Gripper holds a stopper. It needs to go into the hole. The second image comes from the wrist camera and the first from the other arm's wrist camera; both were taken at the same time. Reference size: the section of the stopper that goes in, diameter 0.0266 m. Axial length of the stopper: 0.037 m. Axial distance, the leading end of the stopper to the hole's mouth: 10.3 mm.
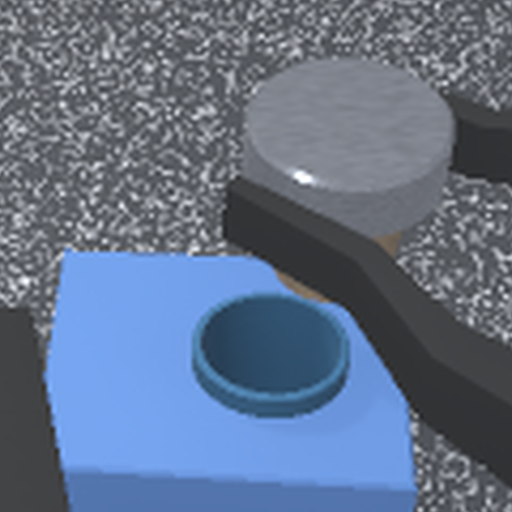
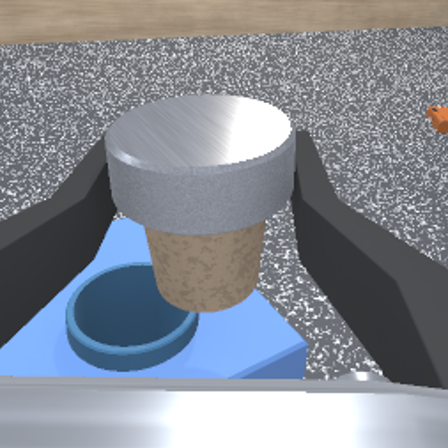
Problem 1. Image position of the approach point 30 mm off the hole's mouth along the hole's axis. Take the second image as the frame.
[130, 190]
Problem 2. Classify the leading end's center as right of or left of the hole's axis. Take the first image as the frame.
Right
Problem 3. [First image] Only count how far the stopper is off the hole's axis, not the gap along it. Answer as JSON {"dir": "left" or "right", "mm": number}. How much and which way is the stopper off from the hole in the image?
{"dir": "right", "mm": 9.9}
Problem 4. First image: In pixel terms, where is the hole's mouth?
[270, 343]
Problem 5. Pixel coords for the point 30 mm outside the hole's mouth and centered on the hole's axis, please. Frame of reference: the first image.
[280, 227]
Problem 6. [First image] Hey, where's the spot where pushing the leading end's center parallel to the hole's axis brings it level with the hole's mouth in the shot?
[325, 299]
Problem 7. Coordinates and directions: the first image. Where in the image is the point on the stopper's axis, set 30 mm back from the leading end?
[345, 147]
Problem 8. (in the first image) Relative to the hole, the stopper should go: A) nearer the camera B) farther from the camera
A
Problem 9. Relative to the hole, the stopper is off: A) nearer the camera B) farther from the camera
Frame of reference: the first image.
B
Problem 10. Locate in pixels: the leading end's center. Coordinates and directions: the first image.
[330, 261]
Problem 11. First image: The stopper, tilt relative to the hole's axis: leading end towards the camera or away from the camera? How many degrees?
Away, 4 degrees
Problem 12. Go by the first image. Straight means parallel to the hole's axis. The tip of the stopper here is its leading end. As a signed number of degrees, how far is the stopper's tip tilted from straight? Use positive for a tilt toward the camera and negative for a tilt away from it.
-4°
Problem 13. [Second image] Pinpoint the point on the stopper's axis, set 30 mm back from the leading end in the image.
[202, 157]
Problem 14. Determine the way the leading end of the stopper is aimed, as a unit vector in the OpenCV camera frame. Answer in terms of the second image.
[0.00, 0.92, 0.40]
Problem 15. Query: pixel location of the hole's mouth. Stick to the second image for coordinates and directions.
[134, 301]
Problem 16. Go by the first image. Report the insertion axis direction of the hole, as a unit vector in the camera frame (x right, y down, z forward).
[0.07, 0.74, 0.67]
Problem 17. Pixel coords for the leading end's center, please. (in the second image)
[207, 274]
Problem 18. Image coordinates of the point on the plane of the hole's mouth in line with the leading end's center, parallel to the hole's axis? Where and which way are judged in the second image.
[206, 310]
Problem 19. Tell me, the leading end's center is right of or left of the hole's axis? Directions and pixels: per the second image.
Right
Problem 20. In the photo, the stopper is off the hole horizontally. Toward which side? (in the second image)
The right side
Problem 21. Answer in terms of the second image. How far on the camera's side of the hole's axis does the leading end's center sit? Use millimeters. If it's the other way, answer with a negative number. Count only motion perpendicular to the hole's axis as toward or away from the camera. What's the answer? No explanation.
4.4
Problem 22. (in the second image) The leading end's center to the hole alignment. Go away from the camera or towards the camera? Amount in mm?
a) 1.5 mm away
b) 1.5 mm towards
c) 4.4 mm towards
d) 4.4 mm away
d
